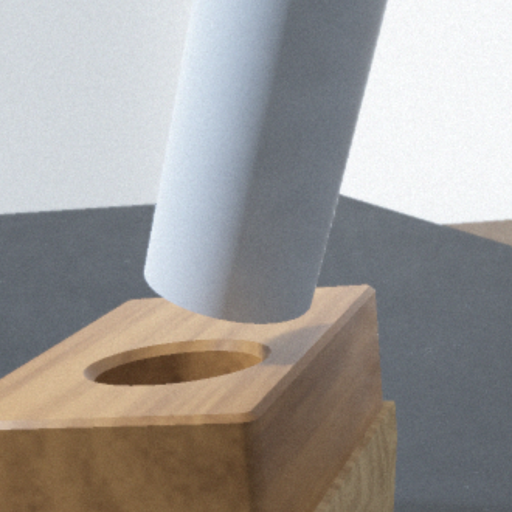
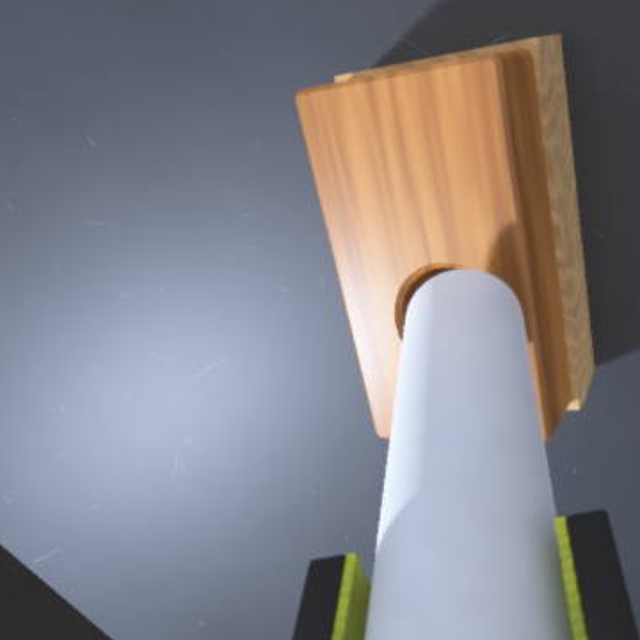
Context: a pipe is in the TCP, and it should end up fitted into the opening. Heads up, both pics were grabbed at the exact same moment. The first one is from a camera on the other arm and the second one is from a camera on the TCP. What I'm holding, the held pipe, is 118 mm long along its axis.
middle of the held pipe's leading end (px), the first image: (228, 285)
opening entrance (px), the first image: (176, 361)
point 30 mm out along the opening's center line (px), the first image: (156, 190)
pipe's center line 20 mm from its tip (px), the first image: (251, 175)
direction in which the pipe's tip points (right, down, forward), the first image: [-0.15, 0.82, 0.55]
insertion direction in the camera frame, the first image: [0.13, 0.94, 0.32]
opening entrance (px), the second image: (449, 323)
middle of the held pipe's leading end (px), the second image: (464, 324)
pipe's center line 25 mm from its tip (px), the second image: (465, 373)
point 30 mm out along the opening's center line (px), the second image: (403, 365)
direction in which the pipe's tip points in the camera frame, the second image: [-0.01, -0.55, 0.83]
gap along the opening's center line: 12 mm
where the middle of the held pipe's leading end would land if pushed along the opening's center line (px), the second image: (480, 308)
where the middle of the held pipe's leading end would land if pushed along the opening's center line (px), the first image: (235, 353)

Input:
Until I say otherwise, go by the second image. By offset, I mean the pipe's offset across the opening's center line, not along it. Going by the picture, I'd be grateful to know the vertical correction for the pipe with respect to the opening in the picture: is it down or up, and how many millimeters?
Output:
Down, 5 mm

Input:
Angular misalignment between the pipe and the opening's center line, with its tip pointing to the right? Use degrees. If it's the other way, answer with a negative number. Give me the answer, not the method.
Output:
-21

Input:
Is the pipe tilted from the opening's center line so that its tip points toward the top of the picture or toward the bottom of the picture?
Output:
up

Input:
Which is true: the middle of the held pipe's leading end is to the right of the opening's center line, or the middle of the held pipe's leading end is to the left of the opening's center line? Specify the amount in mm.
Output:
9 mm right

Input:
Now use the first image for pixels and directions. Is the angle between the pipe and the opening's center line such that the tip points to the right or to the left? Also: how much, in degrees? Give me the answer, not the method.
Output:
16° left

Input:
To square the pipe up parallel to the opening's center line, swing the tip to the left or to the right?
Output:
right
